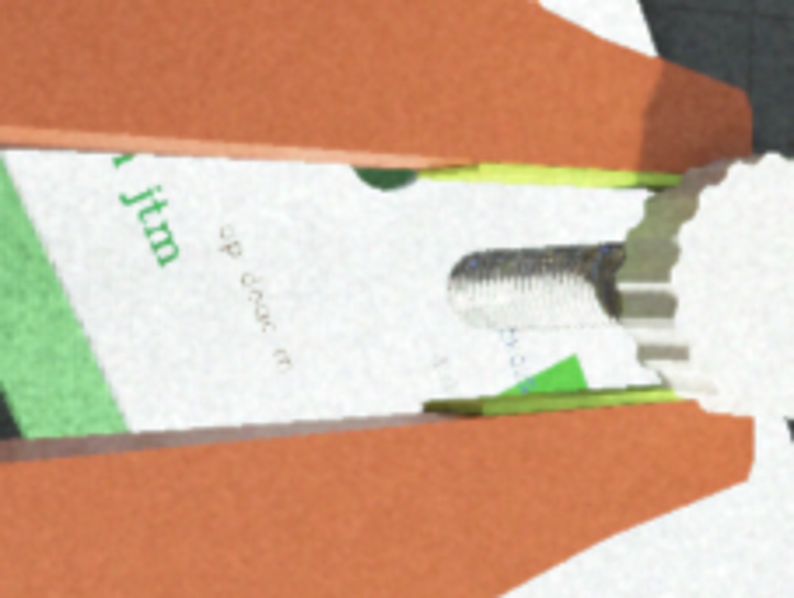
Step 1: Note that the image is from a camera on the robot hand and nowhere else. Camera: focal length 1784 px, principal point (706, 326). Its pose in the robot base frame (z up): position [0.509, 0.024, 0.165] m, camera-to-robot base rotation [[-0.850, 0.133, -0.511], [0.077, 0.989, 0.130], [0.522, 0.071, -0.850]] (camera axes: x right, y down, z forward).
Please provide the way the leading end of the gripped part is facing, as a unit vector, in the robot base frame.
[0.01, 0.06, -1.00]

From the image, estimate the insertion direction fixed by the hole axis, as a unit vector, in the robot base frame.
[0.00, 0.00, -1.00]

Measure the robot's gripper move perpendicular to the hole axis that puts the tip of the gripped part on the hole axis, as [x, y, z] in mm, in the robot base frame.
[-1.1, -10.7, 0.0]

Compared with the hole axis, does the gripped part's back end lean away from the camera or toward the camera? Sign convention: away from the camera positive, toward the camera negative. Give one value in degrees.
0

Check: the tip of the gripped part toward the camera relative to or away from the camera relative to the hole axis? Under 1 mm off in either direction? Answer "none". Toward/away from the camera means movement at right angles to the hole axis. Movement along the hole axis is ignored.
none

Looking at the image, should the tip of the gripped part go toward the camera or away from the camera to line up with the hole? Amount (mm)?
0 mm

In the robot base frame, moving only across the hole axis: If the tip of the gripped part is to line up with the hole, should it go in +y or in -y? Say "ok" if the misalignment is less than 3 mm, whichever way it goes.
-y

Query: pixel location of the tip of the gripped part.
(481, 289)

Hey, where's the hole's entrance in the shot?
(389, 145)

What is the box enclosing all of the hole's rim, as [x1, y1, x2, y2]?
[344, 99, 432, 192]

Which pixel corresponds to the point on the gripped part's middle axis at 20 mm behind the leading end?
(613, 287)

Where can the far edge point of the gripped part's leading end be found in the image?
(517, 290)

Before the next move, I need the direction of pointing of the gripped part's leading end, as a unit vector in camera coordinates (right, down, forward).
[-0.53, -0.01, 0.85]

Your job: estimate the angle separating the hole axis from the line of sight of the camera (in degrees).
21

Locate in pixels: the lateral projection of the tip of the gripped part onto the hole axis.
(481, 142)

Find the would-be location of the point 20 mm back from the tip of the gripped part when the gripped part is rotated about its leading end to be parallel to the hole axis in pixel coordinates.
(611, 306)

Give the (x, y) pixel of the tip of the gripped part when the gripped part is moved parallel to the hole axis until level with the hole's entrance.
(389, 277)
